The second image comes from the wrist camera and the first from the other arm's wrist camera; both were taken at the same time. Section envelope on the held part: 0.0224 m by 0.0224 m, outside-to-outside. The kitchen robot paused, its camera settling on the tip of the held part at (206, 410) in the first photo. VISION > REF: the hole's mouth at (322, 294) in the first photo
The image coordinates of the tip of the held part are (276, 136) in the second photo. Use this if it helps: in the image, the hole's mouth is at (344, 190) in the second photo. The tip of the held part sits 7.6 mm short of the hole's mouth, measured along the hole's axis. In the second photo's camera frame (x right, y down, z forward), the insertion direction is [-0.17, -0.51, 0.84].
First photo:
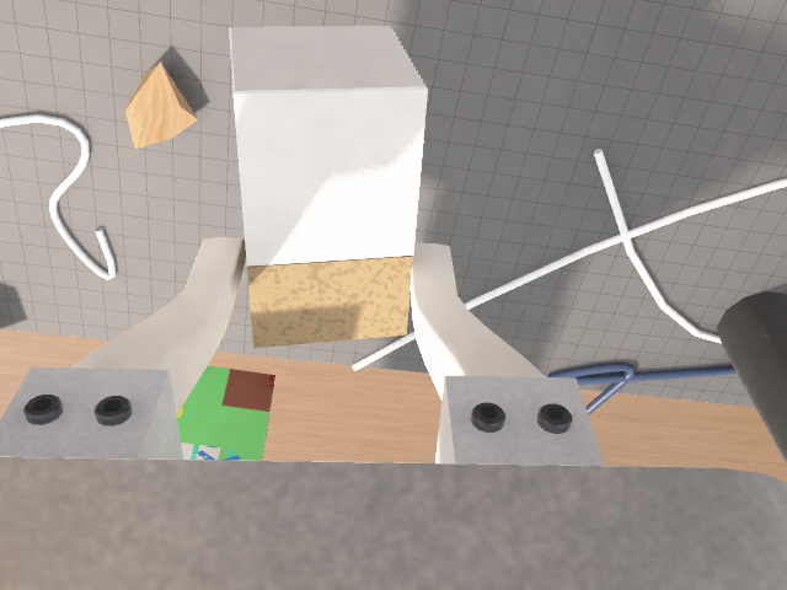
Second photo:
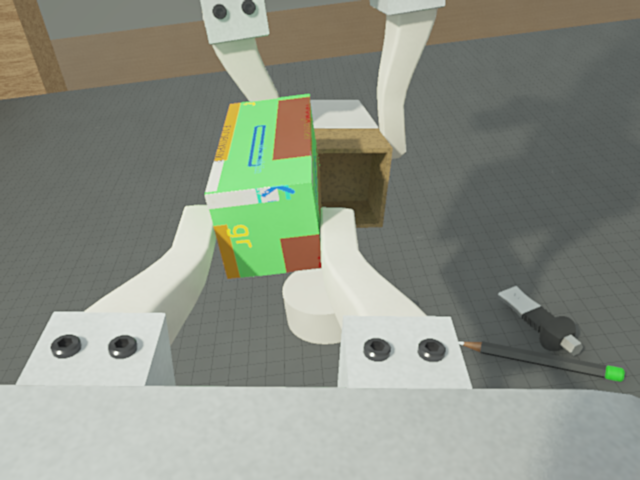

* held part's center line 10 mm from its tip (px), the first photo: (203, 445)
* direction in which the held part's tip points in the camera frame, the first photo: [0.21, -0.76, -0.62]
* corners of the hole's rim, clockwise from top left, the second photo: (307, 153), (387, 152), (379, 223), (303, 226)
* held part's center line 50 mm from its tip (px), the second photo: (267, 229)
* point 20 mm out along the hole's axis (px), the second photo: (358, 219)
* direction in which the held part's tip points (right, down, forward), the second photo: [-0.02, -0.56, 0.83]
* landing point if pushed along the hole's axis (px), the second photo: (273, 126)
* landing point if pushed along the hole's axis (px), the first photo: (201, 380)

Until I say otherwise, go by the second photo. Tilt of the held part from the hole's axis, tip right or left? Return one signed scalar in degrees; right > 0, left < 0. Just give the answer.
9

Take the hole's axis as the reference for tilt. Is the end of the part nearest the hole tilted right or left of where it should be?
right

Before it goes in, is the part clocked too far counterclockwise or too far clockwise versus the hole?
counterclockwise

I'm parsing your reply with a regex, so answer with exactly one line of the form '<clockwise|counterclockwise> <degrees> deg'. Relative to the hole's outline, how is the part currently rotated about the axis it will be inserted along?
counterclockwise 11 deg

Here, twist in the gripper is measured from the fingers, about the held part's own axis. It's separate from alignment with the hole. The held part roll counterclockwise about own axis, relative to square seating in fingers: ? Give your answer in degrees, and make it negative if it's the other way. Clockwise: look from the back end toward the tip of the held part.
9

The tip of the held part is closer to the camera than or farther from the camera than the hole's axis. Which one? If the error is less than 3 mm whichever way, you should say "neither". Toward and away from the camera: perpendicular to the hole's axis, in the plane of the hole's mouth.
closer

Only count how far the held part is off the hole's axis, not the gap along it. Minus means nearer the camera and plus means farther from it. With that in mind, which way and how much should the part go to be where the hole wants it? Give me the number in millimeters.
+29 mm

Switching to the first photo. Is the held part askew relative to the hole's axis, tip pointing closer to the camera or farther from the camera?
closer
